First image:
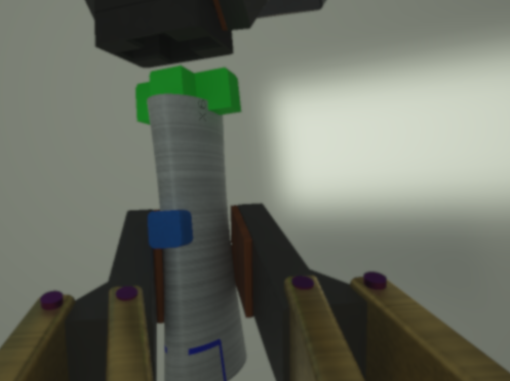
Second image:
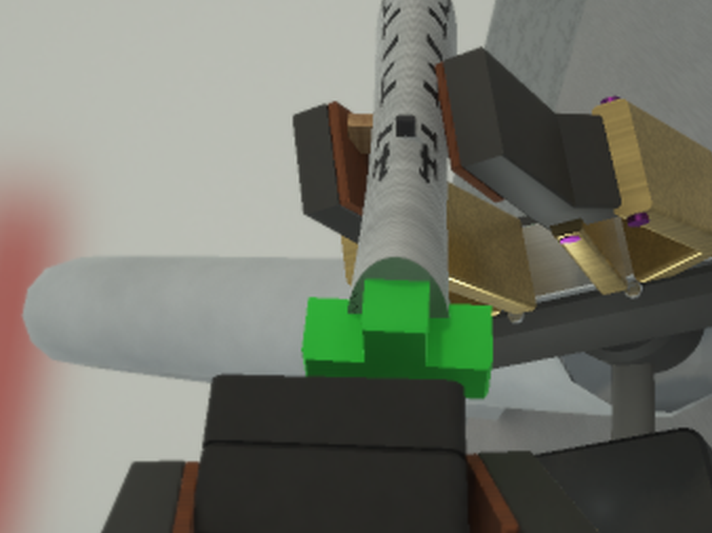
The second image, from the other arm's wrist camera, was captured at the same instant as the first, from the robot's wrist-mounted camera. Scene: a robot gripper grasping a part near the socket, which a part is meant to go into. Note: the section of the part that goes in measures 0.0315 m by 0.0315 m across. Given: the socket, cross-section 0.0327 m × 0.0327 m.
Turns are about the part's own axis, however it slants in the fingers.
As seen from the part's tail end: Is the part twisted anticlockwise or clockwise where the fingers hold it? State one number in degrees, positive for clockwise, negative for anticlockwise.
-26

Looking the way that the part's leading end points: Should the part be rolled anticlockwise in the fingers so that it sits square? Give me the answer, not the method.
no

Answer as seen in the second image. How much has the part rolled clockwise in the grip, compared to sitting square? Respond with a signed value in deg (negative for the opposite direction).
+26
